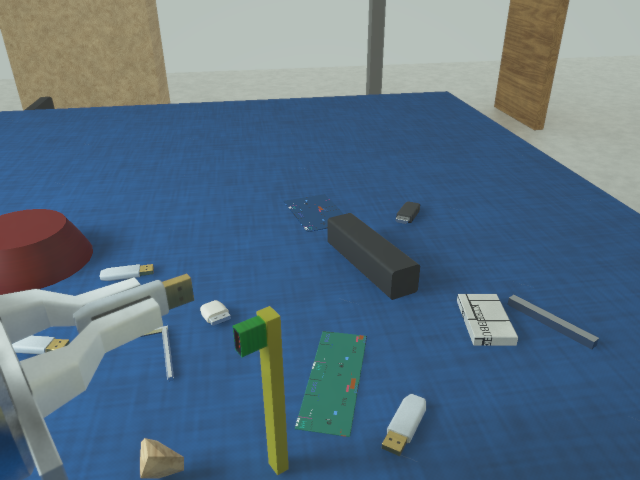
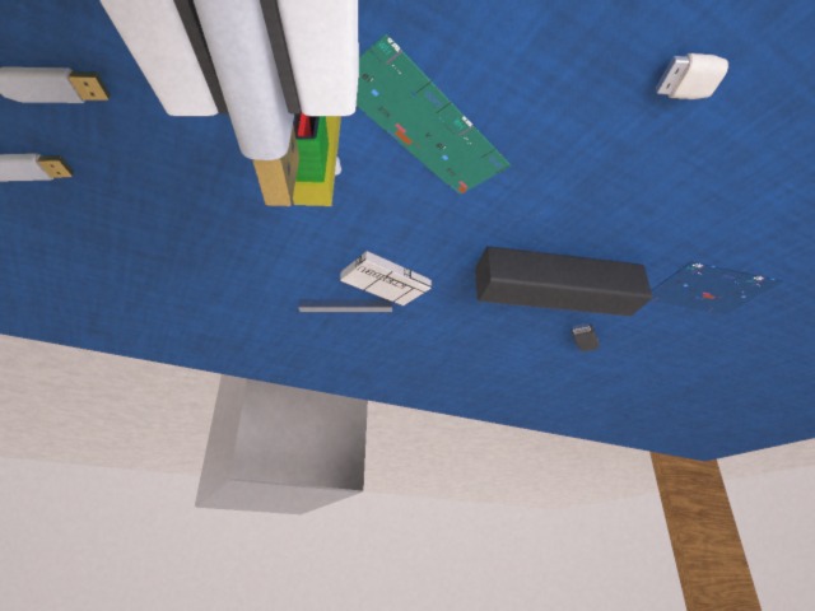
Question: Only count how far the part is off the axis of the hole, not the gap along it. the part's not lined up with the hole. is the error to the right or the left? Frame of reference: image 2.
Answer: to the left
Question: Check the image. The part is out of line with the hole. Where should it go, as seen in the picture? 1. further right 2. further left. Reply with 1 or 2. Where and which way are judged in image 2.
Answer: 1
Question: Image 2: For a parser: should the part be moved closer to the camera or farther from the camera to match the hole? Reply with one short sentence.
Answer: It should be moved farther from the camera.
